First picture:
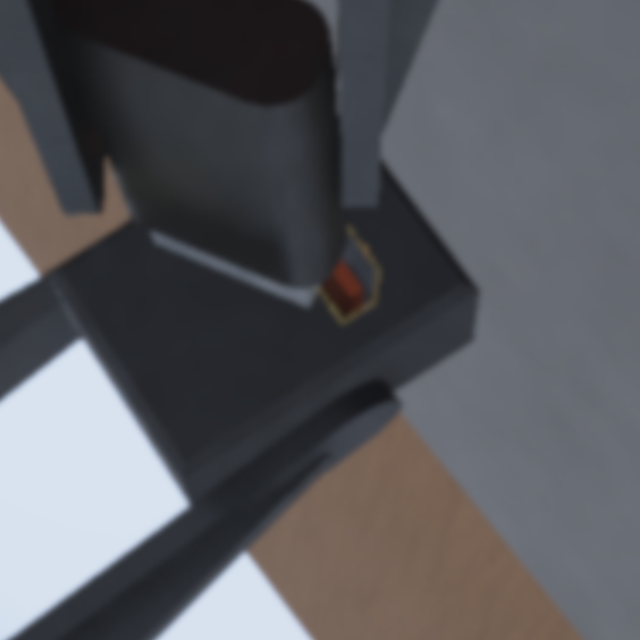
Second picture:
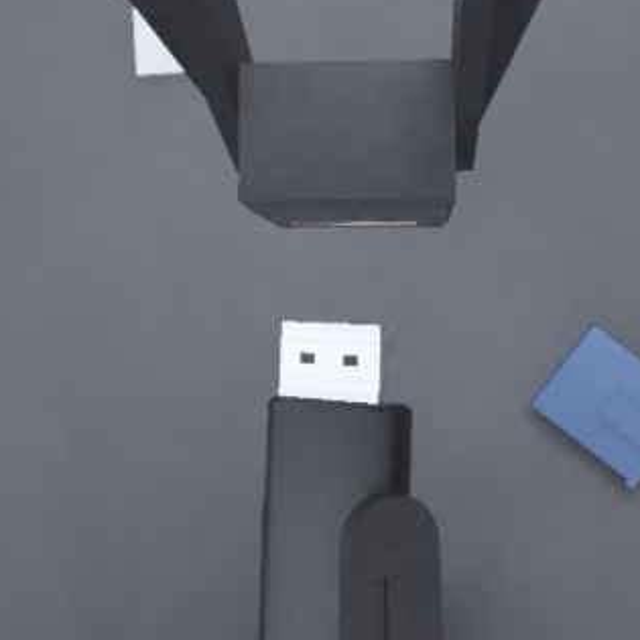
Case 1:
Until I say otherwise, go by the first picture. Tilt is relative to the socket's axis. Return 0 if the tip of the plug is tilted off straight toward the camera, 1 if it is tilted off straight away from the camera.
1
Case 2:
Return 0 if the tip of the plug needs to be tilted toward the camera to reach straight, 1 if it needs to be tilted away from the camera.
0
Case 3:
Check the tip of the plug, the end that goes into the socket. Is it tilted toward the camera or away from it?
Away from it
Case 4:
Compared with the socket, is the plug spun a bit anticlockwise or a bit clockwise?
anticlockwise
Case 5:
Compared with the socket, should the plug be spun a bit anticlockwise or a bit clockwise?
clockwise
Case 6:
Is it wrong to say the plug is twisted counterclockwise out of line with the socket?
No
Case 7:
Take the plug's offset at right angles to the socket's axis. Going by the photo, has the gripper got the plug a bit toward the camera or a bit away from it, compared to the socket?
A bit toward the camera, 4.4 mm.
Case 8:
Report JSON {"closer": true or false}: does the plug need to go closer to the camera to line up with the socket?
{"closer": false}
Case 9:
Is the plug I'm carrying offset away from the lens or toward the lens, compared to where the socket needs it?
It's offset toward the lens.
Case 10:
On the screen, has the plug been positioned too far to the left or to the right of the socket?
It has been positioned too far to the left.
